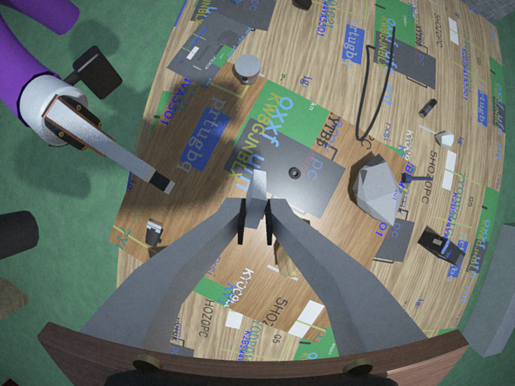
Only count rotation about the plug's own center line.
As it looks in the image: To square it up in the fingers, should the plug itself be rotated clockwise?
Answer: no
